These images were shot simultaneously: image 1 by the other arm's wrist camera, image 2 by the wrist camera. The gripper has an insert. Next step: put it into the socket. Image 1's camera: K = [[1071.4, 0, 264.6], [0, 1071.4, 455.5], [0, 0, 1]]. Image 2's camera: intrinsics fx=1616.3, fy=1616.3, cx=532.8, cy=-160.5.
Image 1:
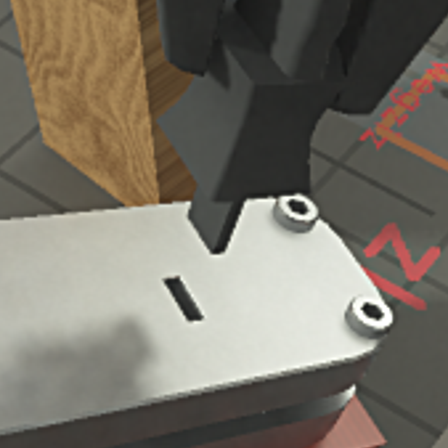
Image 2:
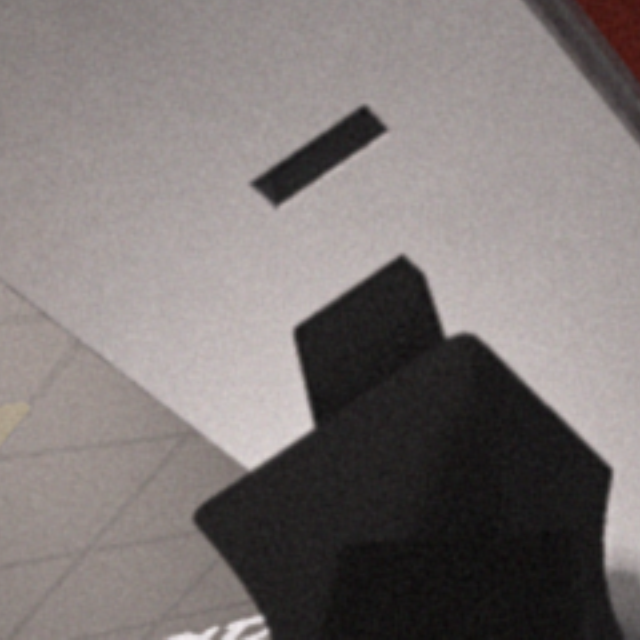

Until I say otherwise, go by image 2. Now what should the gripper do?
It's lined up and straight, so push it straight in.
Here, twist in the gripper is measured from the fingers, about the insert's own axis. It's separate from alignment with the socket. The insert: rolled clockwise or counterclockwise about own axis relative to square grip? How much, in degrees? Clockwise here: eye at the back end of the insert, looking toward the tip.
Counterclockwise, 26 deg
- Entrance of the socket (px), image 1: (184, 298)
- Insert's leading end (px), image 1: (205, 235)
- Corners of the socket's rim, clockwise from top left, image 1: (162, 278), (180, 276), (206, 318), (188, 321)
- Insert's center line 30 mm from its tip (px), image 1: (291, 3)
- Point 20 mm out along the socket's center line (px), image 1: (231, 171)
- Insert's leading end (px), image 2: (357, 298)
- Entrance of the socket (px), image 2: (321, 157)
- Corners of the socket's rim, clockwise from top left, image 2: (251, 183), (364, 105), (390, 132), (278, 208)
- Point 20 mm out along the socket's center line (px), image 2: (405, 453)
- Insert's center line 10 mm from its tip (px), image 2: (404, 464)
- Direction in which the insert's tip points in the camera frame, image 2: [-0.29, -0.48, 0.83]
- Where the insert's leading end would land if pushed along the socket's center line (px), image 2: (319, 161)
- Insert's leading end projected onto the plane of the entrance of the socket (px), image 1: (182, 297)
